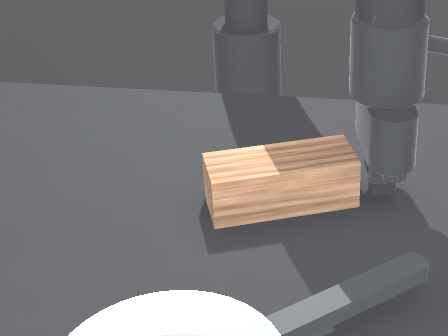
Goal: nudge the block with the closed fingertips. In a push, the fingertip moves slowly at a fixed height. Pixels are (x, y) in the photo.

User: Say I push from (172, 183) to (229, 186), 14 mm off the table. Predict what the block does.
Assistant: It slides along with almost no turn.
